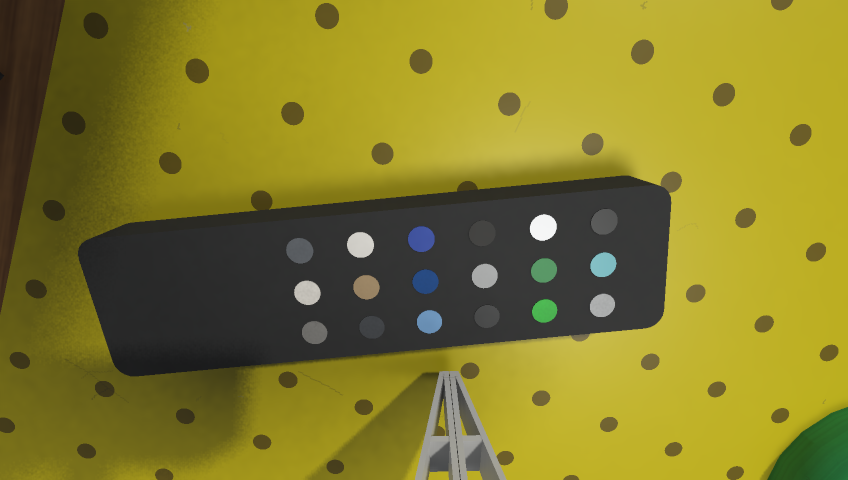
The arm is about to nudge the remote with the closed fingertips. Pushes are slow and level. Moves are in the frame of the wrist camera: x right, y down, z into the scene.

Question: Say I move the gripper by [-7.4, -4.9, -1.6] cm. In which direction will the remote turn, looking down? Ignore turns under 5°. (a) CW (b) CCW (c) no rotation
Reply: a
